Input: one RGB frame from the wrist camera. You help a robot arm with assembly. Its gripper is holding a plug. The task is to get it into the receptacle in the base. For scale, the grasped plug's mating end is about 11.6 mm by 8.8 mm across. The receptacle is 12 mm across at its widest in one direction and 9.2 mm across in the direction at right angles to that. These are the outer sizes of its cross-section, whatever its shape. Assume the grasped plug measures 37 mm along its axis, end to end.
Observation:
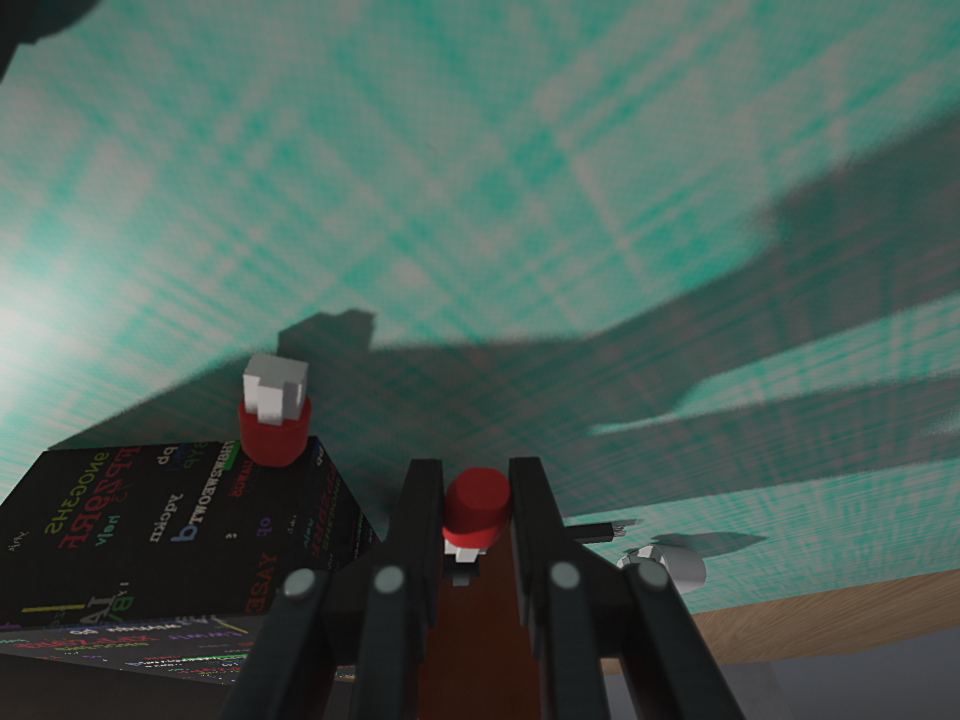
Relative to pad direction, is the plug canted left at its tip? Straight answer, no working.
yes

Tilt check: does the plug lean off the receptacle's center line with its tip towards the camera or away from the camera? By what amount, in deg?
0 degrees

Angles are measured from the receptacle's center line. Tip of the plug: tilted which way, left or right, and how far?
6° to the left

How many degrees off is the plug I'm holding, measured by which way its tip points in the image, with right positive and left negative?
-6°

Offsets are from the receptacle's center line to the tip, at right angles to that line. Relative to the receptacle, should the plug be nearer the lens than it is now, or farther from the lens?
Nearer

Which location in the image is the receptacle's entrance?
(461, 565)

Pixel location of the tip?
(465, 542)

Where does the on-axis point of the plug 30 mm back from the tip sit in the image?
(478, 501)

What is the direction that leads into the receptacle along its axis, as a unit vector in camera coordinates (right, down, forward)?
[-0.04, 0.68, 0.73]

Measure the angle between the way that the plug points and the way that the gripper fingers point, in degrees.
69 degrees

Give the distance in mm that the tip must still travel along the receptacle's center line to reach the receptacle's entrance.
17.0 mm

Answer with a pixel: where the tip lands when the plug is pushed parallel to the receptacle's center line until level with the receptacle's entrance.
(464, 559)
